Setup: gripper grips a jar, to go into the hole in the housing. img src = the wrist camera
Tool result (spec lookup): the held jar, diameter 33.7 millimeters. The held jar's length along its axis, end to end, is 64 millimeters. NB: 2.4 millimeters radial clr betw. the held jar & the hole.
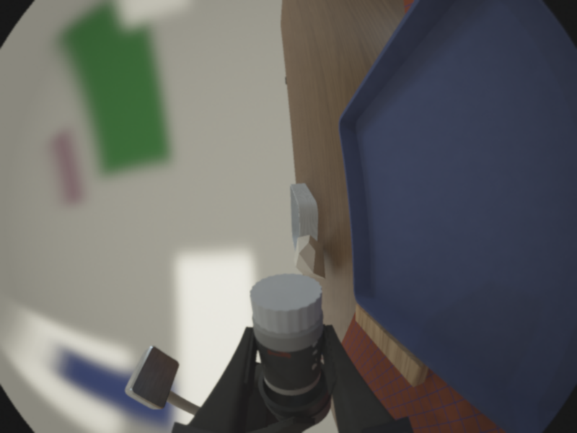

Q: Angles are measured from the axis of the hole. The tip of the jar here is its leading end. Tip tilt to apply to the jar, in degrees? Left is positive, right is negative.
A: -7.0°
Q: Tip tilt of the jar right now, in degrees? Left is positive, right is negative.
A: +7.0°
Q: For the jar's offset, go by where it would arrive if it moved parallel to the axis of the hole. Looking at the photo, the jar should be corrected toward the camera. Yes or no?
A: Yes
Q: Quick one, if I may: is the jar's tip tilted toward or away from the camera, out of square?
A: Toward
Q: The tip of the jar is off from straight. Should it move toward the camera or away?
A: away
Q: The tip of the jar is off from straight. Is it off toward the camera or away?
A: toward
